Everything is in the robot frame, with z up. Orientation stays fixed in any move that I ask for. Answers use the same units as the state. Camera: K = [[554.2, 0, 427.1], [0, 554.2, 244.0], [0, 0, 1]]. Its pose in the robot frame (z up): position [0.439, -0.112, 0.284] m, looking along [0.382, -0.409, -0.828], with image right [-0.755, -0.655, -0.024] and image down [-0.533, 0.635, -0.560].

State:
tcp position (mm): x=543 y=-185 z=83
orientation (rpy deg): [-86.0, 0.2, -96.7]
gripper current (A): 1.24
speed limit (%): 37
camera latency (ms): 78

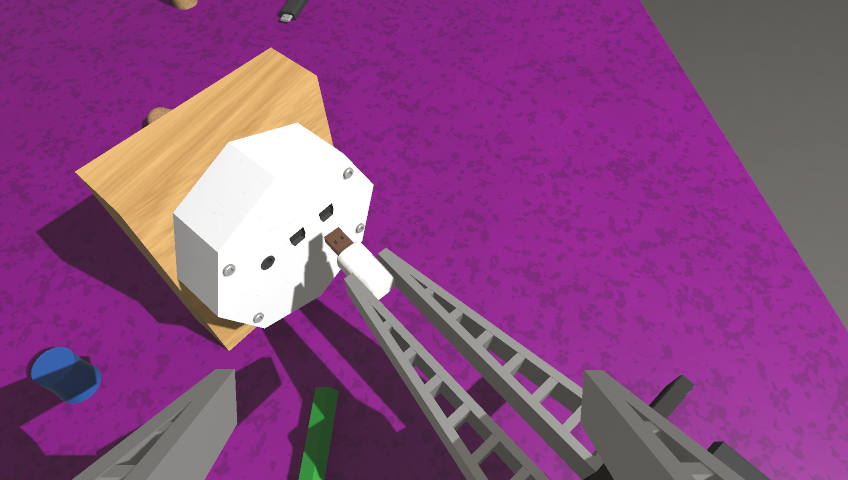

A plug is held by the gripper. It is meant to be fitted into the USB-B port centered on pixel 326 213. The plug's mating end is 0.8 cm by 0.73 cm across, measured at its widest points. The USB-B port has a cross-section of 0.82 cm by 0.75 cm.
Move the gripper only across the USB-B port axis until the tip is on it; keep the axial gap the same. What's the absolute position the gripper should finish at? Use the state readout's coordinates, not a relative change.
x=543 y=-192 z=83
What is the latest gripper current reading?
1.24 A
